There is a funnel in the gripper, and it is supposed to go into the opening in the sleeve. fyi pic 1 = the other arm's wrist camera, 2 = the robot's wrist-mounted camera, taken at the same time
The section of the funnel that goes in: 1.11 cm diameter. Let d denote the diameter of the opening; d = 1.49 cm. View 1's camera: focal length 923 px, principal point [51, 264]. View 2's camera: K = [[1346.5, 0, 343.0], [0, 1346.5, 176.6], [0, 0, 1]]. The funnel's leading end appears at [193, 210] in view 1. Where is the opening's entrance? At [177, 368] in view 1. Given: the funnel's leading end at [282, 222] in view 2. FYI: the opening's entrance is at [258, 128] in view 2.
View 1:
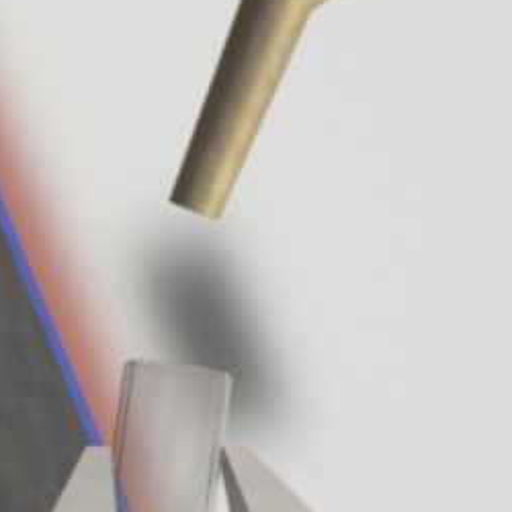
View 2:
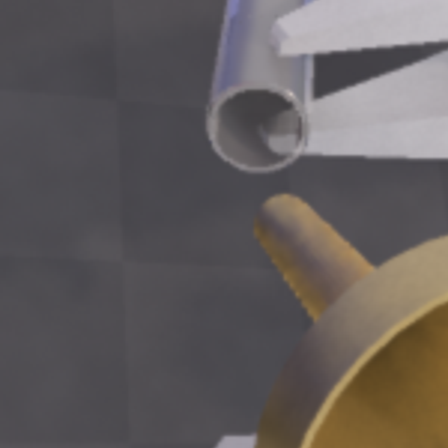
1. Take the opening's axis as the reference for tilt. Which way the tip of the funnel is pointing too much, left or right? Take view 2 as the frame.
It points too much to the left.
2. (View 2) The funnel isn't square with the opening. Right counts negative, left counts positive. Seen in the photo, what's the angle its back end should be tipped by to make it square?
19.4°
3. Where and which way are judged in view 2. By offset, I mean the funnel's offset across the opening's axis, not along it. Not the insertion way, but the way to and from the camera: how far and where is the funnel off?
1 mm too far from the camera
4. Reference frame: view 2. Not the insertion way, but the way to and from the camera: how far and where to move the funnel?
1 mm closer to the camera
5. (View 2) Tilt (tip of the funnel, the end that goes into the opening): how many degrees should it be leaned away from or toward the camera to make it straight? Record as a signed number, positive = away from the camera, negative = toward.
-13.0°
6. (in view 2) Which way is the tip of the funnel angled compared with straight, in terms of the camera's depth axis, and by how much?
Away from the camera, 13.0°
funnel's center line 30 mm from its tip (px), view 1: [264, 32]
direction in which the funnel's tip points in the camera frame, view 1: [-0.35, 0.92, 0.17]
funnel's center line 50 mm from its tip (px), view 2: [414, 375]
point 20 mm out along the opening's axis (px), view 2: [250, 193]
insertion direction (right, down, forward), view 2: [0.00, -0.52, 0.85]
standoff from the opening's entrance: 25 mm
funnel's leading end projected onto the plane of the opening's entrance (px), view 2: [288, 138]
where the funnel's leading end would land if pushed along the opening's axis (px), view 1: [173, 364]
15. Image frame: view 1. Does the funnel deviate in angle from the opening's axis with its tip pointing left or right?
left
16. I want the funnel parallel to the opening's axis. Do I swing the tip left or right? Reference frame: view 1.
right
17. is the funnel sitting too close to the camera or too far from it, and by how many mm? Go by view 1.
too close to the camera, 5 mm
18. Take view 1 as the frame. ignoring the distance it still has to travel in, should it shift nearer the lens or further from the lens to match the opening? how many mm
further from the lens, 5 mm
